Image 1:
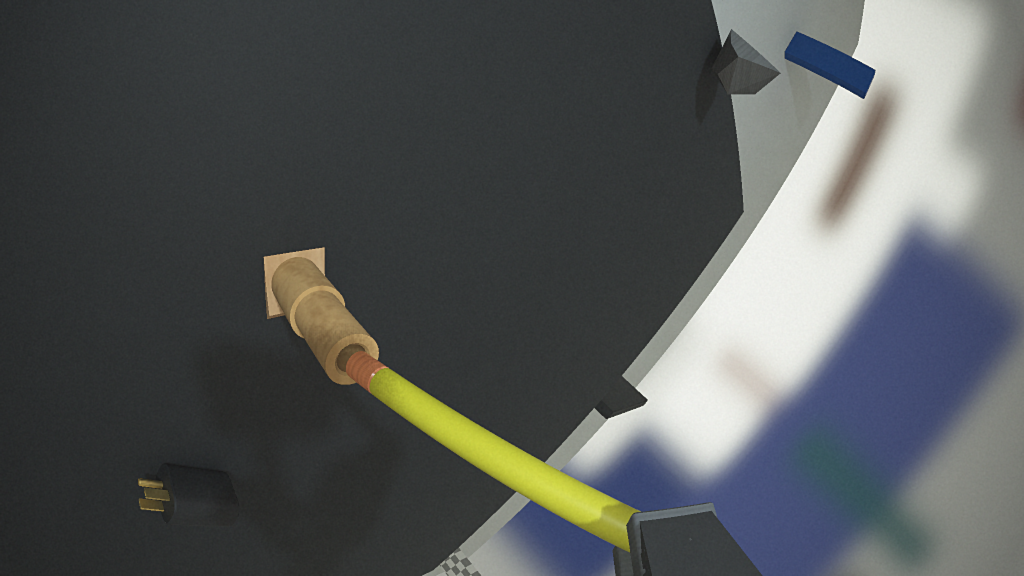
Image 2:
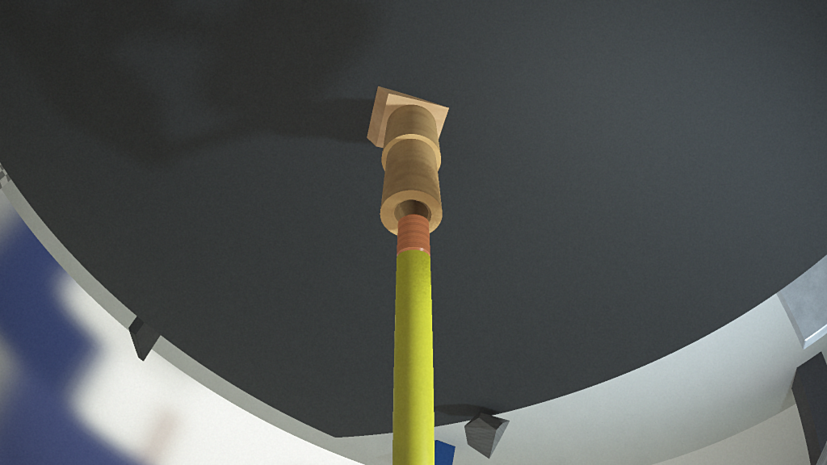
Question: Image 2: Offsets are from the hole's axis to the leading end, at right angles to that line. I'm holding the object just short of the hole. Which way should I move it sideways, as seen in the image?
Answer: Left.

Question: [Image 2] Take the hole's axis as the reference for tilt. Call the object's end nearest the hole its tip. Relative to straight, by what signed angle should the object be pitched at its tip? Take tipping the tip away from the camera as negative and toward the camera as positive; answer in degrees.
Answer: -12°

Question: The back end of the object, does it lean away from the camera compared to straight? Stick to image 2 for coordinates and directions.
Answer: Yes
